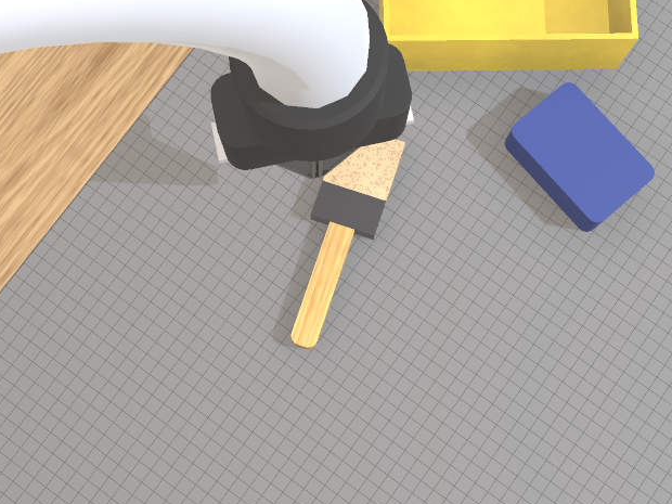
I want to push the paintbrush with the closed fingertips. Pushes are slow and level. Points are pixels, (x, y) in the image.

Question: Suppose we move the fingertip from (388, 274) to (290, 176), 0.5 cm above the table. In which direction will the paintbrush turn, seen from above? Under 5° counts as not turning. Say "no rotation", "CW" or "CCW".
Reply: CW
